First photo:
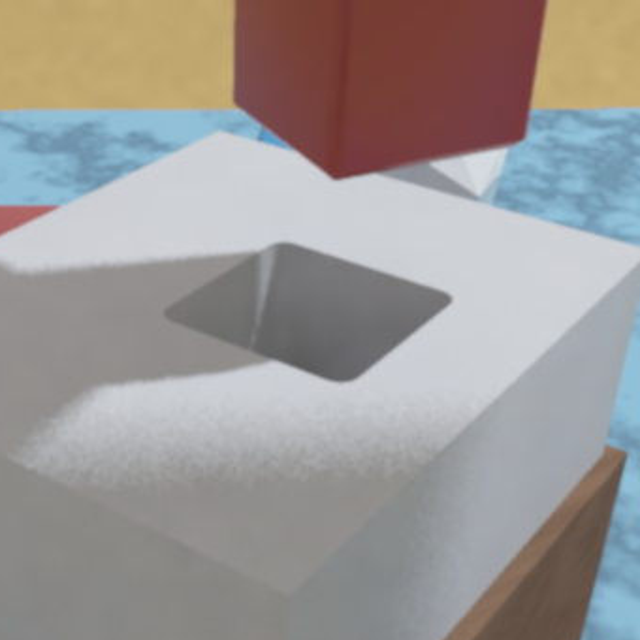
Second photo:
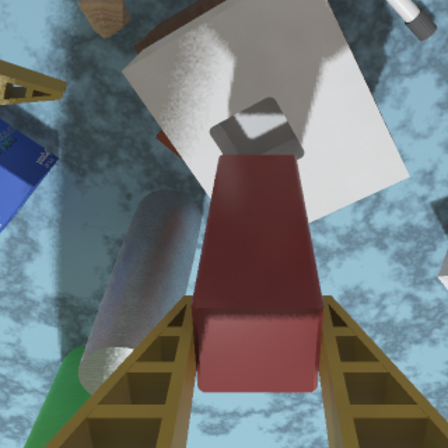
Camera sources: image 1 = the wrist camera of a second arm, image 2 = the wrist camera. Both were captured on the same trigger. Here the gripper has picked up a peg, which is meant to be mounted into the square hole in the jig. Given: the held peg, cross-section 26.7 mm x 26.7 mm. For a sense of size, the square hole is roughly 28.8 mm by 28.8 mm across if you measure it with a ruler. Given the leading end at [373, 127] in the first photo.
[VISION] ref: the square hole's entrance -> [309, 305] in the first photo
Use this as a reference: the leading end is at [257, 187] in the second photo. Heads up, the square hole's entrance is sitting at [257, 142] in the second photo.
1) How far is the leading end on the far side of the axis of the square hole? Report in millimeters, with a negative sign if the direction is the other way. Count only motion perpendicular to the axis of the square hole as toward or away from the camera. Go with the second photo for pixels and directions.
+7.2
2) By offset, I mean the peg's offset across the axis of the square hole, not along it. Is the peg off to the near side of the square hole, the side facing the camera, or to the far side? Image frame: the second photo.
far
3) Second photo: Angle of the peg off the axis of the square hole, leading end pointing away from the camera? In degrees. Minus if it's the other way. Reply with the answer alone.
+0.8
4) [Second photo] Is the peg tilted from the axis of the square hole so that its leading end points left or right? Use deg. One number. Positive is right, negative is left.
+0.4
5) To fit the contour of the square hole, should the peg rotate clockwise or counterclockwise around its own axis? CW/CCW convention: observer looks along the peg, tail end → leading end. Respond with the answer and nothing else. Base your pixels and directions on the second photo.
Counterclockwise
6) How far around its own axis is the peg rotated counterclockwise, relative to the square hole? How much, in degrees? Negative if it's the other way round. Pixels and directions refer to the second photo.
-29.1
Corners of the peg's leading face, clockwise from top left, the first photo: [239, 109], [407, 81], [517, 146], [334, 181]
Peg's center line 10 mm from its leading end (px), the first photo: [380, 44]
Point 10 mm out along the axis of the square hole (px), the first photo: [314, 235]
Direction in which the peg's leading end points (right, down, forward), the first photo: [0.01, 0.81, 0.58]
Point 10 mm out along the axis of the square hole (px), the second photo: [257, 153]
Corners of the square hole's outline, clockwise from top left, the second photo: [206, 129], [272, 94], [306, 155], [243, 186]
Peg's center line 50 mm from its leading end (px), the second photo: [257, 283]
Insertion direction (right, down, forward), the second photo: [-0.01, -0.43, 0.90]
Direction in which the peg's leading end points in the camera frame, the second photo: [0.00, -0.42, 0.91]
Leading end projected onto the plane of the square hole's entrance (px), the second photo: [257, 159]
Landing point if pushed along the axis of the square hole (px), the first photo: [358, 295]
